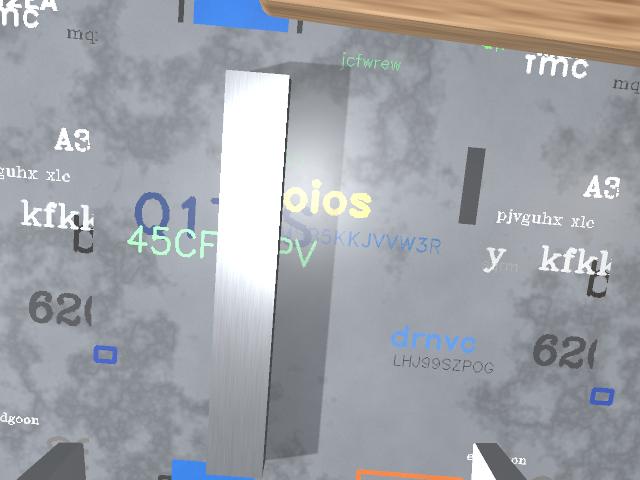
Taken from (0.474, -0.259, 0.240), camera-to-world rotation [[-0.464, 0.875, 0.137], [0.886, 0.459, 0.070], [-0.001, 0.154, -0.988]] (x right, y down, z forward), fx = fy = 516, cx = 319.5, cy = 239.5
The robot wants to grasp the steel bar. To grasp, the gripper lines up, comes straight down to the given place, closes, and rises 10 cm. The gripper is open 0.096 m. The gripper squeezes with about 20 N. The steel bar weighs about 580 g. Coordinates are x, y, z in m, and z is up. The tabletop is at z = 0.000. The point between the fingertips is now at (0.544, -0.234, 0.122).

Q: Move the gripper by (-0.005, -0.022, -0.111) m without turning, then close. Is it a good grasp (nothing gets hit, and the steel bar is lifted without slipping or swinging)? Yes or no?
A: Yes

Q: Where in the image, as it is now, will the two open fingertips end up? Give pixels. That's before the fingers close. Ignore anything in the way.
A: (154, 291) and (364, 291)

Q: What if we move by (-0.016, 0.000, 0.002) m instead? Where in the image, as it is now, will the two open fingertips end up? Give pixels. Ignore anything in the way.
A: (108, 410) and (509, 411)

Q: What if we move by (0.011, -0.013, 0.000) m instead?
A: (18, 473) and (404, 474)

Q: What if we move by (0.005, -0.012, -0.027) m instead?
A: (82, 406) and (404, 406)
